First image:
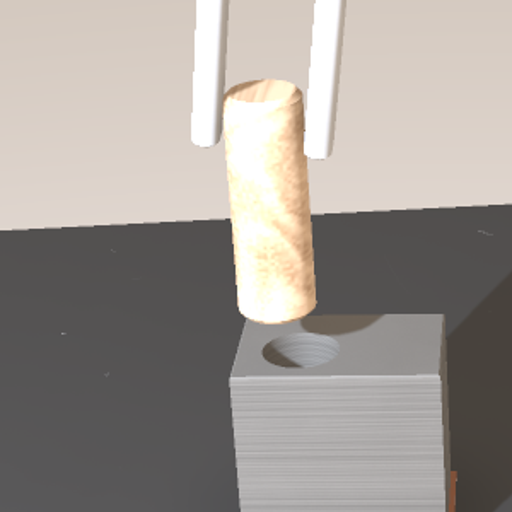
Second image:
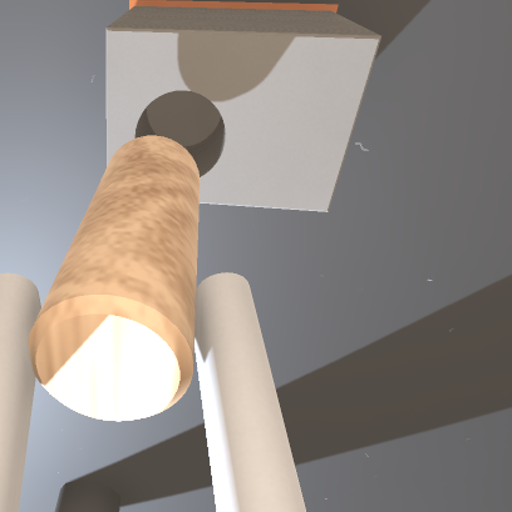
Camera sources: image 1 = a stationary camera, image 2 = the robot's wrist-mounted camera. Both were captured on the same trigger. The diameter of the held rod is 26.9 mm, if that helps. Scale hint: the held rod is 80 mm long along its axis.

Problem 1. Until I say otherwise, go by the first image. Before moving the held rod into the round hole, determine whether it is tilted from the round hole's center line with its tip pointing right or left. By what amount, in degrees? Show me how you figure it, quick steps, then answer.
Tip at (277, 309)
50 mm back along its center line: (267, 175)
If it were straight, that would be at (267, 175)
The difference has a component of 0.0 px right
At about 2.97 px/mm, that's 0.0 / 2.97 = 0.0 mm
Its back end leans asin(0.0 / 50) = 0° that way
Final answer: 0 degrees
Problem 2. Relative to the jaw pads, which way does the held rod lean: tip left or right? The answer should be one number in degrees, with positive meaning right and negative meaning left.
8
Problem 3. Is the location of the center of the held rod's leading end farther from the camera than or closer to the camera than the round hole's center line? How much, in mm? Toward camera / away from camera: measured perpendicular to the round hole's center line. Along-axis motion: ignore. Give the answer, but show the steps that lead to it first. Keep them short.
The first image: tip at (277, 309), round hole at (301, 350)
The second image: tip at (152, 181), round hole at (179, 139)
Let g be the gap along the axis, d the offset away from the first image's camera, and s the offset to the right in the first image
s ≈ -7.1 mm
In the first image it looks 14.4 mm out along the axis: 0.89 g + 0.45 d = 14.4
In the second image it looks 12.1 mm out along the axis: 0.29 g - 0.94 d - 0.19 s = 12.1
Solving: g = 19.0 mm, d = -5.6 mm
Final answer: Closer, 5.6 mm
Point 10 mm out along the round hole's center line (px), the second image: (177, 149)
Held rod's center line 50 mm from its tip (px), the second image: (130, 272)
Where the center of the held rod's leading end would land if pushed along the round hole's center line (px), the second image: (157, 159)
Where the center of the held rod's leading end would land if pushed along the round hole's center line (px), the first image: (281, 358)
